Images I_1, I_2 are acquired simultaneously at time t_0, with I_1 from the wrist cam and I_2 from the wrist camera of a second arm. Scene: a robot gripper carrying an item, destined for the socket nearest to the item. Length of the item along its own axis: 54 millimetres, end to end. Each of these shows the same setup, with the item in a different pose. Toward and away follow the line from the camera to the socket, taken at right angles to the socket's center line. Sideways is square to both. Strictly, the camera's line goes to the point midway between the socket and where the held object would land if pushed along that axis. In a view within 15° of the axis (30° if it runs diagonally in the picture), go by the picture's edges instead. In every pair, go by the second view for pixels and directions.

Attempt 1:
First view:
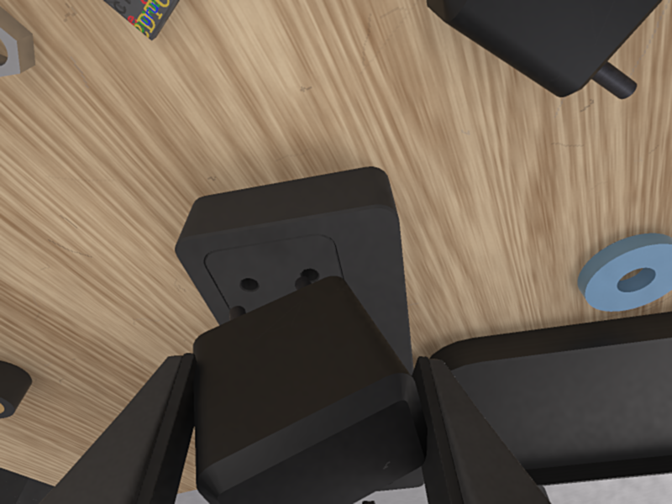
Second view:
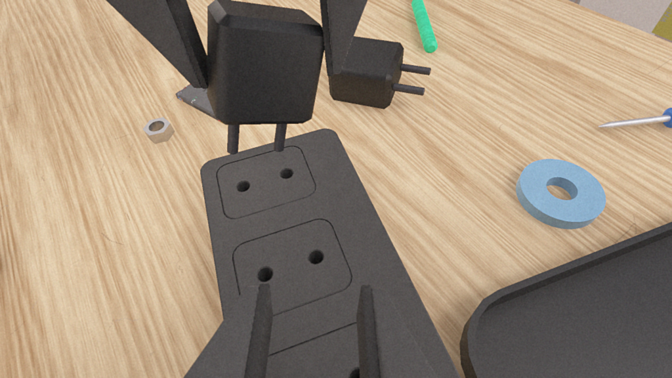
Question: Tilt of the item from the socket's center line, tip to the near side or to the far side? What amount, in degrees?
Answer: 10° to the near side

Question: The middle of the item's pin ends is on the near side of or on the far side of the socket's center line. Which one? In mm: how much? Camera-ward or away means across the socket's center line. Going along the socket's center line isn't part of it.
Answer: 6 mm to the far side
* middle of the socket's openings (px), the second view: [265, 179]
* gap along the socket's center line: 12 mm

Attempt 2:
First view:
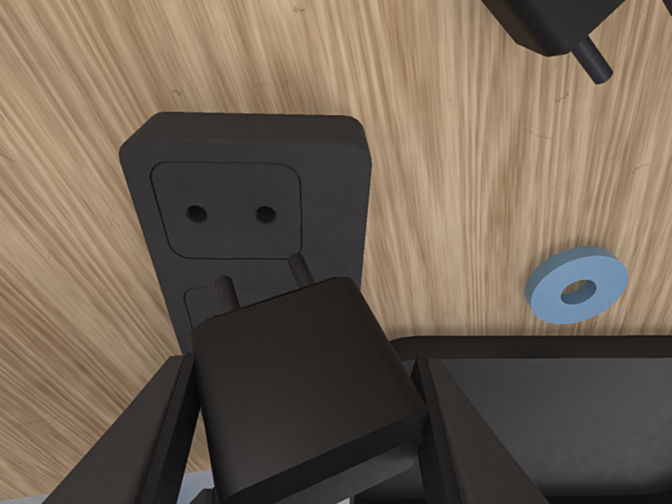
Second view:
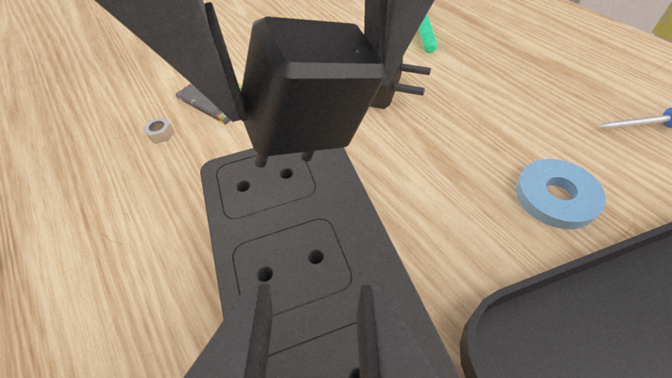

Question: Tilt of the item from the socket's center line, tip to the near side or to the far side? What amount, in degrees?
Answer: 8° to the far side

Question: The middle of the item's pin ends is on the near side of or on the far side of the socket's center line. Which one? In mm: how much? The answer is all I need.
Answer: 7 mm to the near side

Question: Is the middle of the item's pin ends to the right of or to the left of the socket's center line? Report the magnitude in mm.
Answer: 9 mm right
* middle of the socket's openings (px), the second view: [265, 179]
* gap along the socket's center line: 15 mm

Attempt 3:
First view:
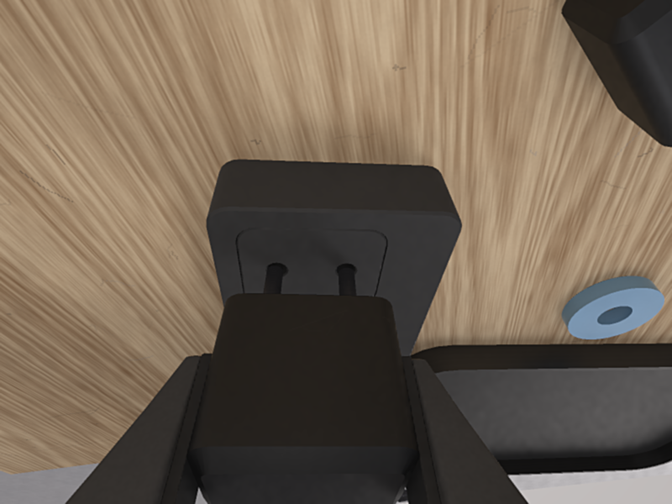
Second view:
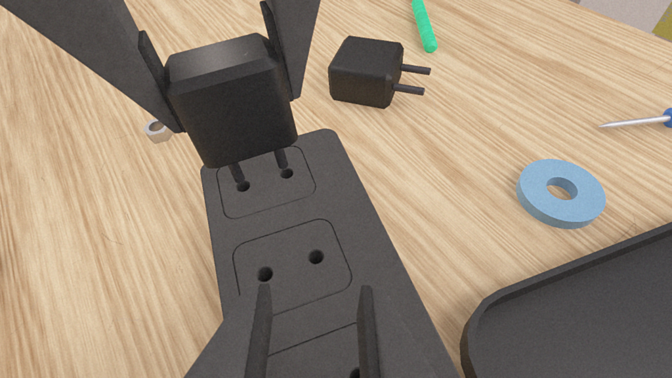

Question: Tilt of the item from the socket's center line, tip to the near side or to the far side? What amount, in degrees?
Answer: 6° to the near side

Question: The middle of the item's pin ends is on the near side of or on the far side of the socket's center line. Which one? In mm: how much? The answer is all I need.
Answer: 2 mm to the far side

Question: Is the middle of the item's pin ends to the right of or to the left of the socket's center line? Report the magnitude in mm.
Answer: 0 mm
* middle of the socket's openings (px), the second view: [265, 179]
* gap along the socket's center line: 2 mm

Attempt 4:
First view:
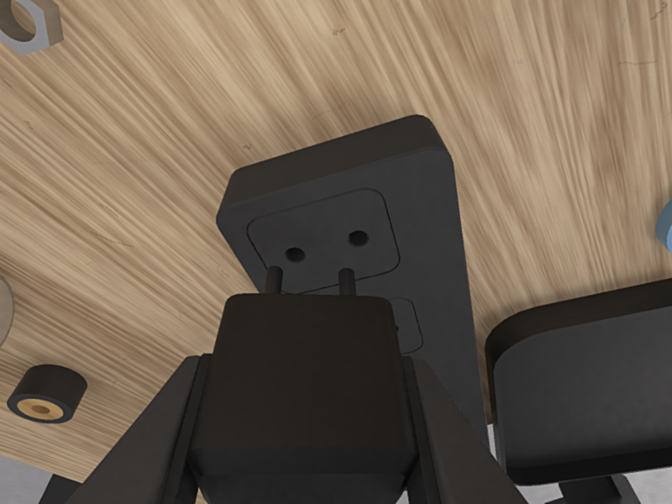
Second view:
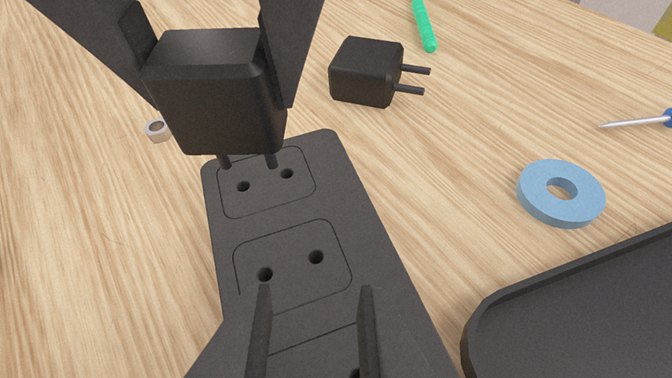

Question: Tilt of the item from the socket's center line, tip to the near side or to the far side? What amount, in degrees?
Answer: 0°

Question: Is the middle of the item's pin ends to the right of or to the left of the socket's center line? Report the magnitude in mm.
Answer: 4 mm left
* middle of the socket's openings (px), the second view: [265, 179]
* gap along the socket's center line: 10 mm
